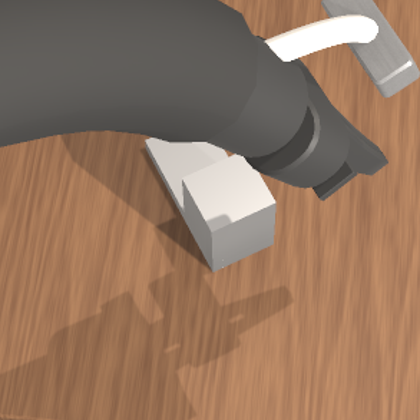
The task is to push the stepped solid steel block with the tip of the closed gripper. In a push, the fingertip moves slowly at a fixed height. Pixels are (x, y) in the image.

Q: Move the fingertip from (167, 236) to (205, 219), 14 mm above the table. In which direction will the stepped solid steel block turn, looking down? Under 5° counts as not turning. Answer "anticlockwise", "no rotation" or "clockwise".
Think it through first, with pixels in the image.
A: In the image, it goes mostly right.
The center of mass is at (221, 201). Projected to the push's height, it's at (221, 210).
The push's line passes through the center of mass.
Pushing right, through the center of mass, slides it with almost no turn.
Answer: no rotation
